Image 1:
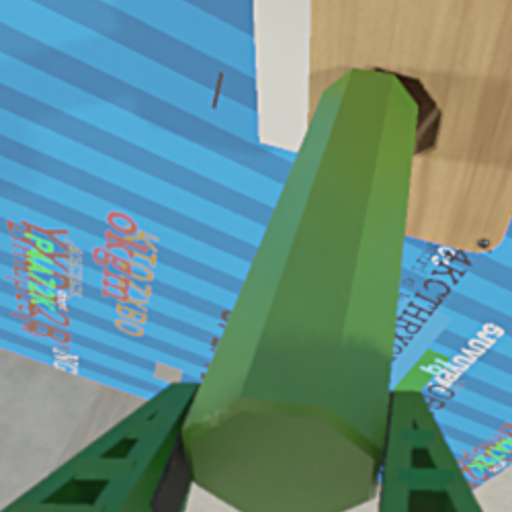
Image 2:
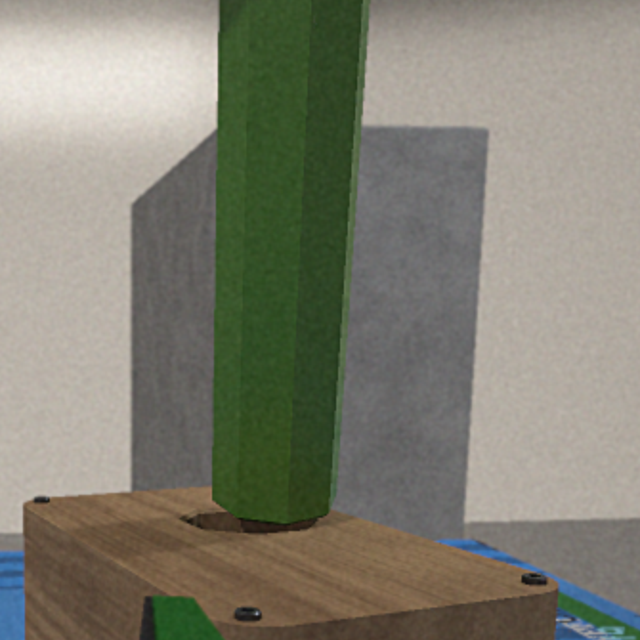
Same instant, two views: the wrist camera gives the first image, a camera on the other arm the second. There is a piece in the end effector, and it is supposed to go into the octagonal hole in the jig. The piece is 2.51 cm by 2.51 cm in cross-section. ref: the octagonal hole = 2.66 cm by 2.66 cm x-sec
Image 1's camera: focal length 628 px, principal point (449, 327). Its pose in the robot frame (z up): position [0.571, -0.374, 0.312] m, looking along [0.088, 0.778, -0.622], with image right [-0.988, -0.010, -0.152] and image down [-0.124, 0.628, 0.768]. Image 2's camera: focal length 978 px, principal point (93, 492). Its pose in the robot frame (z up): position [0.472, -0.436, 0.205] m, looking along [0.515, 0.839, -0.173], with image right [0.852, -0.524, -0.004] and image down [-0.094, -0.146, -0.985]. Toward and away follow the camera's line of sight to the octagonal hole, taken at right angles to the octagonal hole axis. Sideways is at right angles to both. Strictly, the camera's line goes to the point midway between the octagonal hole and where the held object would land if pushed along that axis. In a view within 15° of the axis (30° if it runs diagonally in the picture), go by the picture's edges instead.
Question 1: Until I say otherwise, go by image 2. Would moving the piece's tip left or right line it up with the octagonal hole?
left
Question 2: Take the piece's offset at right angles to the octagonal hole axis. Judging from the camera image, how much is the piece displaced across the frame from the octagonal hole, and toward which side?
5.4 mm toward the right
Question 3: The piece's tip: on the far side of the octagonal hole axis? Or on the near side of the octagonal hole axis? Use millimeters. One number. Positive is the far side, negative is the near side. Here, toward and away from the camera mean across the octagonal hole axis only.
1.1
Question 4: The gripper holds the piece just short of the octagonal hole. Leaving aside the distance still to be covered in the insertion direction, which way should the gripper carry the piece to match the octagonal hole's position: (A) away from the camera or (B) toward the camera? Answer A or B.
B
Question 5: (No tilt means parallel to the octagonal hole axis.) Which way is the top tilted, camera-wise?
Toward the camera.
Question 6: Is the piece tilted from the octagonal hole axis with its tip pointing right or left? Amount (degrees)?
0 deg
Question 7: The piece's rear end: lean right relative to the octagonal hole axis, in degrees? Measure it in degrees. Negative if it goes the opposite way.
0
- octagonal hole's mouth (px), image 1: (390, 118)
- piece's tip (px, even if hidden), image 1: (369, 116)
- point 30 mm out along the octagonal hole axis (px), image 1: (365, 187)
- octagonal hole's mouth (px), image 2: (248, 519)
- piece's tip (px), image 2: (273, 501)
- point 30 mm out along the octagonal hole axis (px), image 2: (251, 381)
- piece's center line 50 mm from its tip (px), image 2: (283, 270)
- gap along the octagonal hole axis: 3.8 mm
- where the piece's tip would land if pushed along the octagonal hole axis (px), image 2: (273, 518)
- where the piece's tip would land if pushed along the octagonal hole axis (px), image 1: (372, 108)
